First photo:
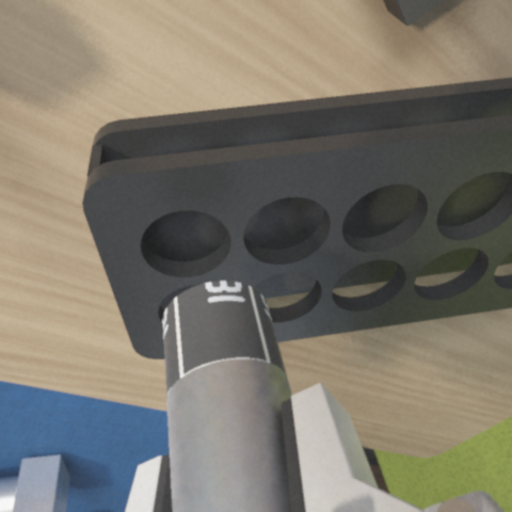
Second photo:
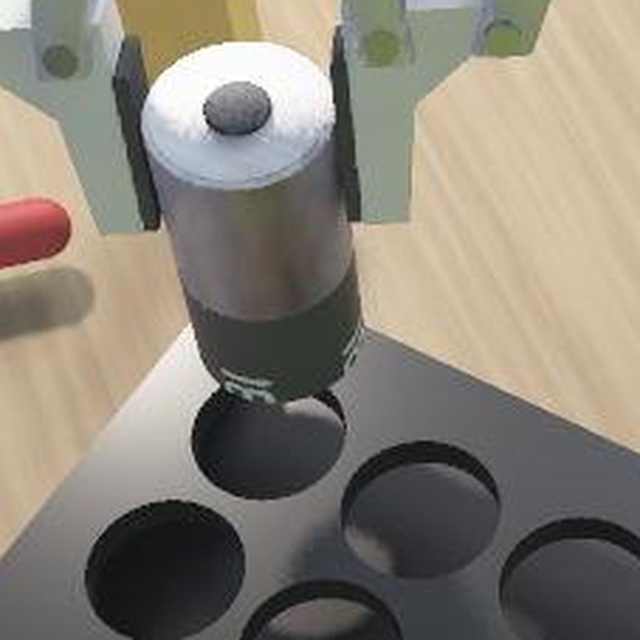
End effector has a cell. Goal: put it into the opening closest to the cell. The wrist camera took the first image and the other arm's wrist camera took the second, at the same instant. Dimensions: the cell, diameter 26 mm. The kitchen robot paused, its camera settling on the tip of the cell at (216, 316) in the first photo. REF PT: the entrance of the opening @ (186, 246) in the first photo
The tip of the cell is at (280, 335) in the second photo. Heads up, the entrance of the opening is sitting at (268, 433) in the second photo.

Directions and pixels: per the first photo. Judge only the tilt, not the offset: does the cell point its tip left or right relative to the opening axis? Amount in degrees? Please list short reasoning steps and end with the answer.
Tip at (216, 316)
30 mm back along its center line: (235, 433)
If it were straight, that would be at (232, 434)
The difference has a component of 3.0 px right
At about 5.03 px/mm, that's 3.0 / 5.03 = 0.6 mm
Its back end leans asin(0.6 / 30) = 1° that way, so its tip points left
Answer: 1° left
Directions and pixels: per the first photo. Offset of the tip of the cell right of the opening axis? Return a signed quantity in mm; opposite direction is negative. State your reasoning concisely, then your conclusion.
Tip at (216, 316), opening at (186, 246)
Gap along the axis ≈ 29.7 mm
Pushed straight in, it lands at (205, 237)
Its miss has a component of 19.7 px right
Scale that way ≈ 3.4 px/mm
Offset = 19.7 / 3.4 = 5.8 mm
Answer: 5.8
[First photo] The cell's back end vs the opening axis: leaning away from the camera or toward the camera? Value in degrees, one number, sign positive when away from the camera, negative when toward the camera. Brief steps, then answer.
Tip at (216, 316)
30 mm back along its center line: (235, 433)
If it were straight, that would be at (232, 434)
The difference has a component of 0.9 px toward the camera
At about 2.24 px/mm, that's 0.9 / 2.24 = 0.4 mm
Its back end leans asin(0.4 / 30) = 1° that way, so its tip points away from the camera
Answer: -1
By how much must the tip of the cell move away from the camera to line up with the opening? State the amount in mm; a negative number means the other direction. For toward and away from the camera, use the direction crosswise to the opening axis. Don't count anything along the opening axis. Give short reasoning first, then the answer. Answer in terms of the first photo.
The first photo: tip at (216, 316), opening at (186, 246)
The second photo: tip at (280, 335), opening at (268, 433)
Let g be the gap along the axis, d the offset away from the first photo's camera, and s the offset to the right in the first photo
s ≈ 5.8 mm
In the first photo it looks 18.0 mm out along the axis: 0.67 g + 0.74 d - 0.02 s = 18.0
In the second photo it looks 14.3 mm out along the axis: 0.56 g - 0.56 d - 0.62 s = 14.3
Solving: g = 29.6 mm, d = -2.3 mm
Answer: 2.3
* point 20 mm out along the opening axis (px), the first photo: (190, 296)
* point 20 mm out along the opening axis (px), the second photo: (250, 366)
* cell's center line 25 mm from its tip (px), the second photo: (261, 232)
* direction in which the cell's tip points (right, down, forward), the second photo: [0.04, 0.49, 0.87]
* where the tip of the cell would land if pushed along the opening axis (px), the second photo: (304, 437)
